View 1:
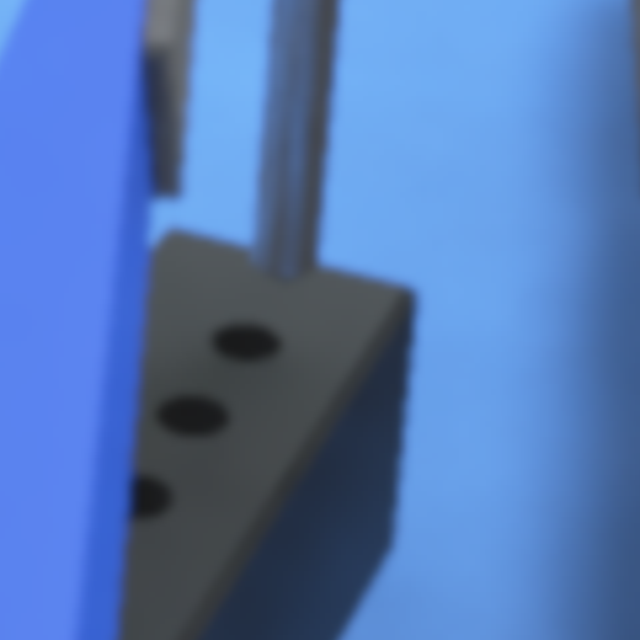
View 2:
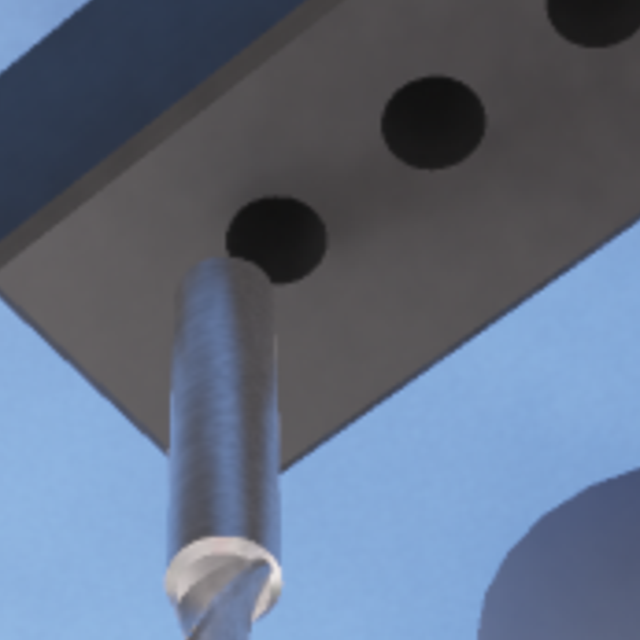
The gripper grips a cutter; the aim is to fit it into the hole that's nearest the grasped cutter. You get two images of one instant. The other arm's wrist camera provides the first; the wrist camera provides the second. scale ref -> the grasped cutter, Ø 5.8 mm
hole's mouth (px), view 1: x=246, y=342
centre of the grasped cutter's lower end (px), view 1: x=284, y=264
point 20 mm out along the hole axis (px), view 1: x=263, y=124
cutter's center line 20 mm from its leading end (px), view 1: x=302, y=45
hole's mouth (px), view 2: x=276, y=241
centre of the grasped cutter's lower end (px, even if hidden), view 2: x=224, y=295
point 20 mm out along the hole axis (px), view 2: x=281, y=425
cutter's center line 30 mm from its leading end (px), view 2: x=223, y=609
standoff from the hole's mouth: 7 mm
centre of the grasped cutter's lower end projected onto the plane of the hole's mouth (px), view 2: x=225, y=238
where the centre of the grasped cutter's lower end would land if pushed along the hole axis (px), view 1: x=278, y=335

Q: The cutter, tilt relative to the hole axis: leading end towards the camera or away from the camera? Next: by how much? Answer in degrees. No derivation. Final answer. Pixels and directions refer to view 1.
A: 0 degrees

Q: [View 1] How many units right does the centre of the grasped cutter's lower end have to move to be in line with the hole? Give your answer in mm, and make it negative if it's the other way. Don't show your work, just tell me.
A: -3

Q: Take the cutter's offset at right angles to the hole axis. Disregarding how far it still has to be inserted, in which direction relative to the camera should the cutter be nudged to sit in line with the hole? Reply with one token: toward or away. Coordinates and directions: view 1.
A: toward

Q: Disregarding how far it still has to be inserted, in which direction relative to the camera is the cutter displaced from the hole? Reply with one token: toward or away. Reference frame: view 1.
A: away
